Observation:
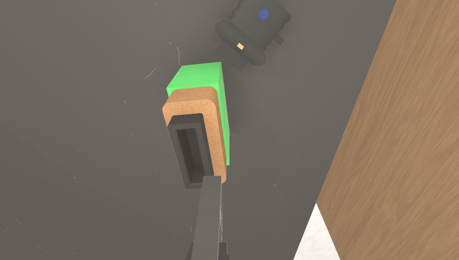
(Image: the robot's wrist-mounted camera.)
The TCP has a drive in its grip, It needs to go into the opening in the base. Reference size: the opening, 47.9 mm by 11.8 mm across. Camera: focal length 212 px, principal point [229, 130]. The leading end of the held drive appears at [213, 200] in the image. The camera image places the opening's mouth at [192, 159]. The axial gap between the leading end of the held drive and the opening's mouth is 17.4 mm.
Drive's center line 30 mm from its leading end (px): [210, 244]
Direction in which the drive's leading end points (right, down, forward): [0.00, -0.53, 0.85]
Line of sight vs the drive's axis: 50°
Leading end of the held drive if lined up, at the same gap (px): [188, 177]
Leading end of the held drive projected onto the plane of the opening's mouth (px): [215, 182]

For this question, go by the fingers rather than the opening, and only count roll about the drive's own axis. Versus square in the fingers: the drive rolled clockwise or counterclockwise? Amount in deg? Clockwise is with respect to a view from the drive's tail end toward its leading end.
0°

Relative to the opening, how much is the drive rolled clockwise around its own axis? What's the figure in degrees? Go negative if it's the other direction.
6

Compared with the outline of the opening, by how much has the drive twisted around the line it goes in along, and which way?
Clockwise, 6°.

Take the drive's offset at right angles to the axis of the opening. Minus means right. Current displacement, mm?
-18.8 mm

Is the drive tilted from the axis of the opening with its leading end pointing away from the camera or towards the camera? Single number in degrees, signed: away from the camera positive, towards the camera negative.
0

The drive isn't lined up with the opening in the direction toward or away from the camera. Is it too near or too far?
Too far
